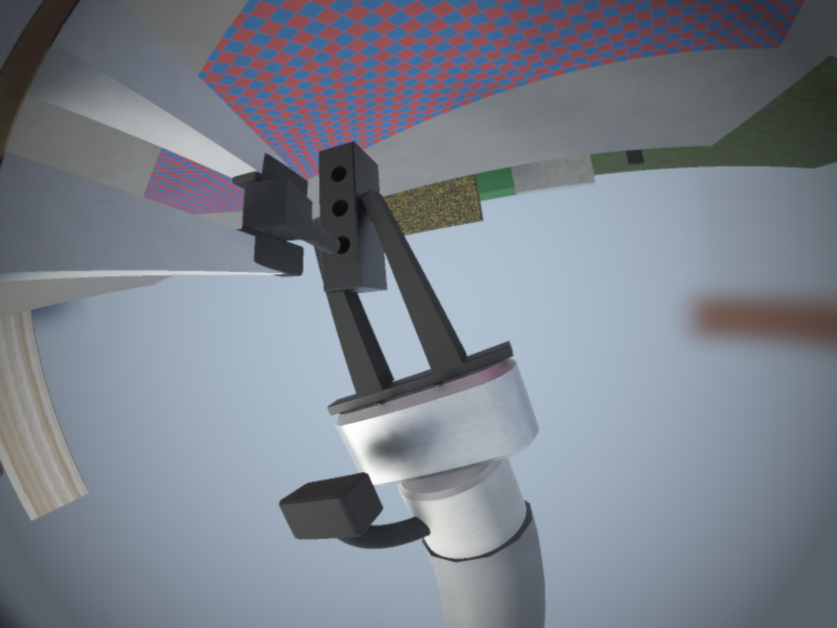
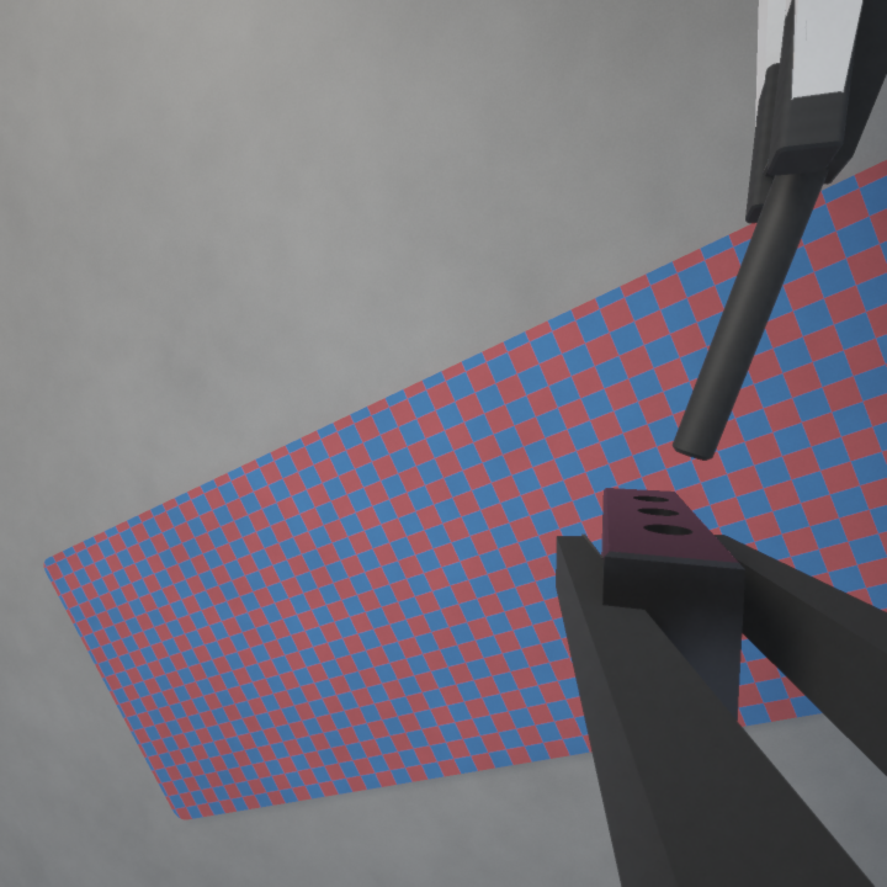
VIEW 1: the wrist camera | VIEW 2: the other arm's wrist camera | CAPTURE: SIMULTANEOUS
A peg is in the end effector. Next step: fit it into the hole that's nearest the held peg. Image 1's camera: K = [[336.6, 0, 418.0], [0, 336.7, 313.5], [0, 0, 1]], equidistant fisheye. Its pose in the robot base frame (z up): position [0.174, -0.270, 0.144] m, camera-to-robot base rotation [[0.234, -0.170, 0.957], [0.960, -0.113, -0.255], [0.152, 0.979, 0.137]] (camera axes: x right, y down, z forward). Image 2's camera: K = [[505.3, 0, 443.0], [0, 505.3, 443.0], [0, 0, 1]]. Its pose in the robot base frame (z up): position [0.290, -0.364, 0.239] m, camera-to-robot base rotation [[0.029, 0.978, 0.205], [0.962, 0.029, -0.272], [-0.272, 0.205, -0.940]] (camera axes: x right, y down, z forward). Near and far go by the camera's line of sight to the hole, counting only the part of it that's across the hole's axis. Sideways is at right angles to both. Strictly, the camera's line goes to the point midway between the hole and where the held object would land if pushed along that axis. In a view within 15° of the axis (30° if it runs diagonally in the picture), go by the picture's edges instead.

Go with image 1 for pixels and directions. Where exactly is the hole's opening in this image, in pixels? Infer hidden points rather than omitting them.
(341, 244)

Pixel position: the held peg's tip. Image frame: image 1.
(332, 245)

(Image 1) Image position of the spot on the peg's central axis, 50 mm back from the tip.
(299, 225)

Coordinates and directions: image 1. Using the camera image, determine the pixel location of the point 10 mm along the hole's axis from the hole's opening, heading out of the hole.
(332, 241)

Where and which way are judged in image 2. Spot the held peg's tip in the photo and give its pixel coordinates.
(690, 455)

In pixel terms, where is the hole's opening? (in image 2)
(667, 529)

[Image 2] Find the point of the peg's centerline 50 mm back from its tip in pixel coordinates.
(789, 202)

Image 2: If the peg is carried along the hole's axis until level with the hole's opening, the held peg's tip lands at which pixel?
(686, 534)

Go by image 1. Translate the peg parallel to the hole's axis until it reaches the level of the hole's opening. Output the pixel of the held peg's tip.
(347, 250)

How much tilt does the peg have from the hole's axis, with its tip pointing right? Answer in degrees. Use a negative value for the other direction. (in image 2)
-17

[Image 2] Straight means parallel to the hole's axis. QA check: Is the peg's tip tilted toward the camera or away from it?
The tip is tilted 2° away from the camera.

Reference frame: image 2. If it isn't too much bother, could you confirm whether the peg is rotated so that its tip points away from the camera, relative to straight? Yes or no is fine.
Yes

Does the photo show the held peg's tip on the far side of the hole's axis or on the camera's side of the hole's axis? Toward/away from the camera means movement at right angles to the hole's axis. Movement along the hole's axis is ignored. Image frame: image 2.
camera's side

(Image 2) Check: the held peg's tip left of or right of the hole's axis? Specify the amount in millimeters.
right, 3.7 mm

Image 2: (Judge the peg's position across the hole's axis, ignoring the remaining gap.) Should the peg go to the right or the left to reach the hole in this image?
The left

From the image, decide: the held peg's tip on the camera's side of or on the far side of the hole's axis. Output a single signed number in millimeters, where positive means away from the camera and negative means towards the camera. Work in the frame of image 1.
-4.6

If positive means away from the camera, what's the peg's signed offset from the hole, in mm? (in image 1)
-4.6 mm

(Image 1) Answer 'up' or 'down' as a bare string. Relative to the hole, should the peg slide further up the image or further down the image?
up

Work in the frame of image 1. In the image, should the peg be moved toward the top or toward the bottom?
Top
